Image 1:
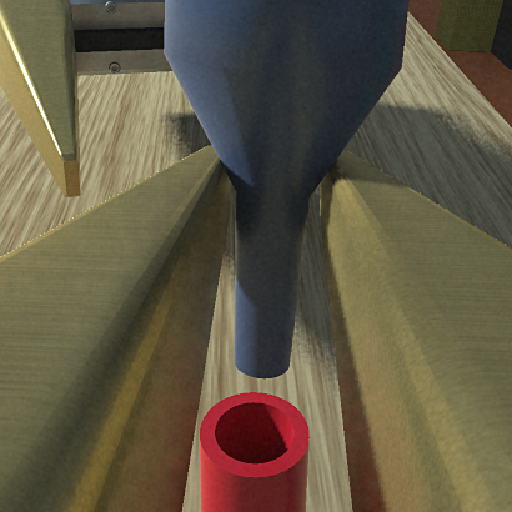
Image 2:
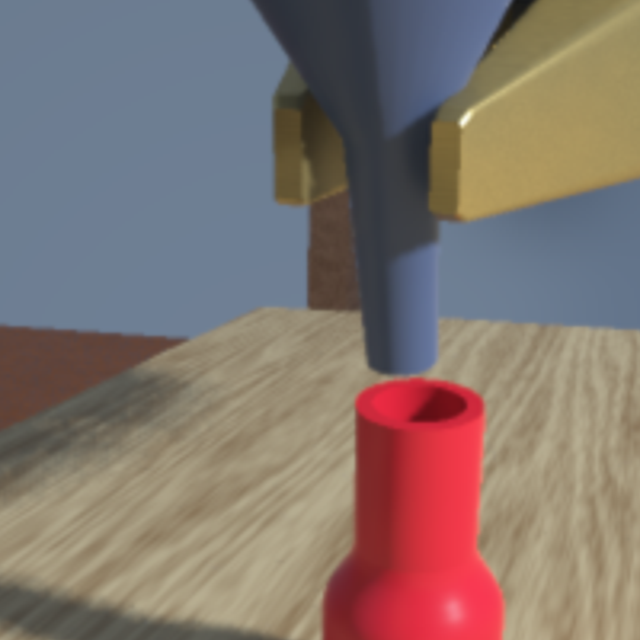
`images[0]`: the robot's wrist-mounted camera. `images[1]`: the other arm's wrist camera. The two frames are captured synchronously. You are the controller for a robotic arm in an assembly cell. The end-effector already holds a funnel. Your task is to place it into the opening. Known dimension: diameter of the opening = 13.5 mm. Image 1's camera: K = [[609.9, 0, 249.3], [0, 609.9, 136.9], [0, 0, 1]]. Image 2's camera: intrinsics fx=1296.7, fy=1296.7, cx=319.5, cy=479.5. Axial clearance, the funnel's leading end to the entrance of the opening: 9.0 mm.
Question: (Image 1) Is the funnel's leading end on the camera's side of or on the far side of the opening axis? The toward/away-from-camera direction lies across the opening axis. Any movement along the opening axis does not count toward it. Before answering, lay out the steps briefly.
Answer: Image 1: tip at [261, 361], opening at [254, 431]
Image 2: tip at [401, 359], opening at [420, 403]
Let g be the gap along the axis, d the offset away from image 1's camera, and s the offset to the right in image 1
s ≈ 1.1 mm
In image 1 it looks 11.0 mm out along the axis: 0.72 g + 0.69 d = 11.0
In image 2 it looks 5.9 mm out along the axis: 0.92 g - 0.39 d + 0.1 s = 5.9
Solving: g = 9.0 mm, d = 6.5 mm
So: Far side

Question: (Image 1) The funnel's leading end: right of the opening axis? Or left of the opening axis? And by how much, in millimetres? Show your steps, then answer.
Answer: Tip at [261, 361], opening at [254, 431]
Gap along the axis ≈ 9.0 mm
Pushed straight in, it lands at [261, 403]
Its miss has a component of 6.2 px right
Scale that way ≈ 5.72 px/mm
Offset = 6.2 / 5.72 = 1.1 mm
So: 1.1 mm right

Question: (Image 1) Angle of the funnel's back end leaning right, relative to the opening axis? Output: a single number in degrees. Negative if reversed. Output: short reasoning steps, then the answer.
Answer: Tip at [261, 361]
50 mm back along its center line: [280, 78]
If it were straight, that would be at [267, 83]
The difference has a component of 13.9 px right
At about 6.52 px/mm, that's 13.9 / 6.52 = 2.1 mm
Its back end leans asin(2.1 / 50) = 2° that way, so its tip points left
So: +2

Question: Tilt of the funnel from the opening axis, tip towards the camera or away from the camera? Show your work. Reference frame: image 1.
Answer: If it were straight, the funnel would be seen about 52° from end-on
It's seen about 57° from end-on
Its back end leans 57 - 52 = 5° away from the camera, so its tip points towards the camera
So: Towards
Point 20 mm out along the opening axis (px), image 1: [255, 331]
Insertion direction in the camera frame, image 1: [-0.01, 0.95, 0.31]
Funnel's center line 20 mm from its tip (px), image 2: [395, 219]
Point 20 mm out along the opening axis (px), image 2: [424, 268]
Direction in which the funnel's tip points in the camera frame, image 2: [0.08, 0.85, 0.52]
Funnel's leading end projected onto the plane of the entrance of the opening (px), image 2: [400, 420]

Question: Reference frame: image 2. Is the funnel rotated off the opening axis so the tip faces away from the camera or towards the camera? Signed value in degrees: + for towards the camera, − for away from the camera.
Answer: -5

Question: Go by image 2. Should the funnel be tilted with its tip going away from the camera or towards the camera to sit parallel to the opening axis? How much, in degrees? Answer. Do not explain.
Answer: 5° towards

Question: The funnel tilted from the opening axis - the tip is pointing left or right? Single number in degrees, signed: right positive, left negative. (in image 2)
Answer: +4
